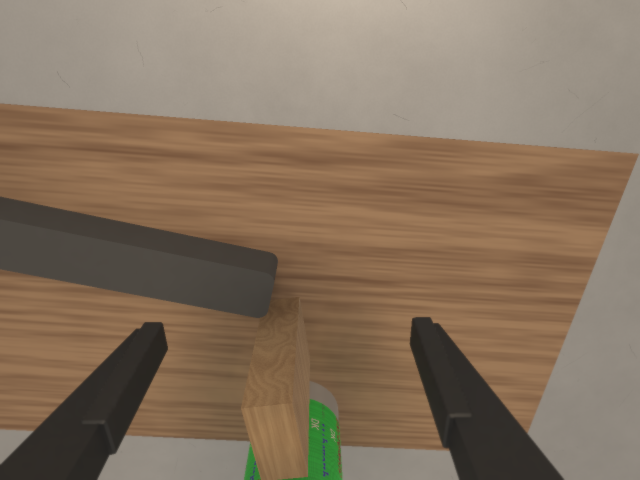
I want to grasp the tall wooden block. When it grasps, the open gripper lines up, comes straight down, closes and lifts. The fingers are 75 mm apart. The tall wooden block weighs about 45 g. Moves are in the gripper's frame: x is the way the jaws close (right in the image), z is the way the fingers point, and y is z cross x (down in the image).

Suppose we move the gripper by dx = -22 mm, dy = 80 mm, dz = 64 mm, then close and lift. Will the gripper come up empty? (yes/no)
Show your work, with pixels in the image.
Open fingertips: [190, 383] and [332, 381]
Their height above the table: 36 mm
Way in: clear.
The fingers overlap it by 43 mm from their tips.
Width at the pads: 23 mm
Once gripped, the pads press on it head-on.
Weight: about 45 g
Center of mass: [282, 377], 6 mm horizontally from the middle of where it's gripped
The pads can hold that.
Answer: no
